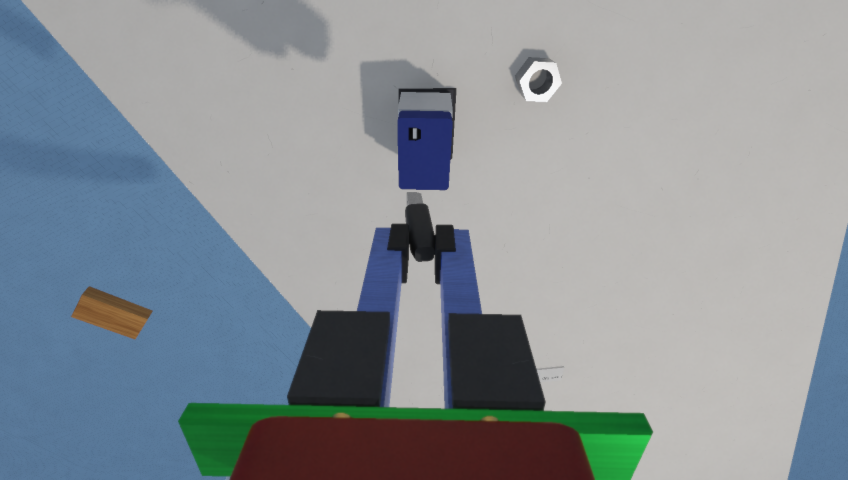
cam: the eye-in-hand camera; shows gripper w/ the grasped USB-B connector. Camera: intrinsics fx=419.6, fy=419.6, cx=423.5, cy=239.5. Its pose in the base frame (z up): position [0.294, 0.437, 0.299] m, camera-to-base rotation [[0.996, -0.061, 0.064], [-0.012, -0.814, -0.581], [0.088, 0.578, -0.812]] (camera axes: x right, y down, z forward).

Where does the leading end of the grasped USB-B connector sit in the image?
(413, 198)
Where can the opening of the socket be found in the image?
(414, 134)
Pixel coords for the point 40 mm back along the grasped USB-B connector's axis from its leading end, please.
(424, 252)
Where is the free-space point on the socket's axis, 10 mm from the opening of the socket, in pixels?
(414, 140)
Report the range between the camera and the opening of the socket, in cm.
26.5 cm
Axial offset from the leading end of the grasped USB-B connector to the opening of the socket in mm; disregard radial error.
62.1 mm
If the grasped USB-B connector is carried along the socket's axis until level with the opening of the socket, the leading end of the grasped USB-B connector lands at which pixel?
(417, 148)
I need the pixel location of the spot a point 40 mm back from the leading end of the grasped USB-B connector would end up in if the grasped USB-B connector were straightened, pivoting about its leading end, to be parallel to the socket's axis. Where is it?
(410, 244)
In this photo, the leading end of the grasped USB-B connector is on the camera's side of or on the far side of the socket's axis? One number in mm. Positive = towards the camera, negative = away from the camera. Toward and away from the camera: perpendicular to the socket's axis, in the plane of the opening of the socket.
-9.2
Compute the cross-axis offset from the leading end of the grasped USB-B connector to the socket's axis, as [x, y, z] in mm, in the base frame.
[-1.3, 9.4, -0.2]
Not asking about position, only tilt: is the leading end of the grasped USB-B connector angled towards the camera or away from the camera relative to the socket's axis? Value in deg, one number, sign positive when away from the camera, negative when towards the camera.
-6
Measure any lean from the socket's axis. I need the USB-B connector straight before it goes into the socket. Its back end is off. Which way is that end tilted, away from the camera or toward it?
Away from the camera.
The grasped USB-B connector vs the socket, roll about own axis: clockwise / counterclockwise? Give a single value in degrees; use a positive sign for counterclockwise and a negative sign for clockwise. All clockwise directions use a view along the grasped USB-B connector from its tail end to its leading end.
0
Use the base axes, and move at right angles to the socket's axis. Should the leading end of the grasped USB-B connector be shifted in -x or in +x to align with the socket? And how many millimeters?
-x, 1.3 mm
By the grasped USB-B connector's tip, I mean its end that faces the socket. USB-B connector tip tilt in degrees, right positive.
-9
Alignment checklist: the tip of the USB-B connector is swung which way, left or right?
left
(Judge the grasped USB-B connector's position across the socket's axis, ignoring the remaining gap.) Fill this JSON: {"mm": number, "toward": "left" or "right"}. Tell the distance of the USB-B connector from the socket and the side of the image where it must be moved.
{"mm": 2.2, "toward": "left"}
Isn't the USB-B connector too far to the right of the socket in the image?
Yes
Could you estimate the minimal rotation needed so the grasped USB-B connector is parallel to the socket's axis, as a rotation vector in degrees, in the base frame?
[-7, -8, -1]
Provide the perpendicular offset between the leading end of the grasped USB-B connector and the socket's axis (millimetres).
9.5 mm
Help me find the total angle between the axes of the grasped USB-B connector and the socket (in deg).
11°
